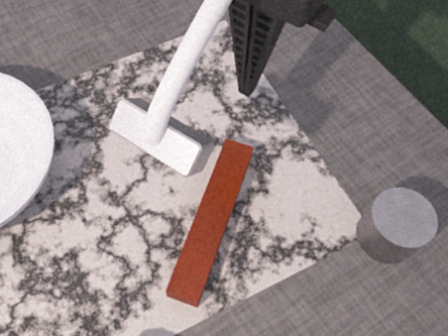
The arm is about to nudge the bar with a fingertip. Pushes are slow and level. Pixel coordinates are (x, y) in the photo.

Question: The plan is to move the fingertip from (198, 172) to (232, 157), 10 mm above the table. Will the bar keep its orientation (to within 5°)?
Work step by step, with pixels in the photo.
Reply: In the photo, it goes mostly right.
The center of mass is at (212, 218).
The push's line passes above the center of mass.
Pushing right, above the center of mass, turns it clockwise.
Answer: No
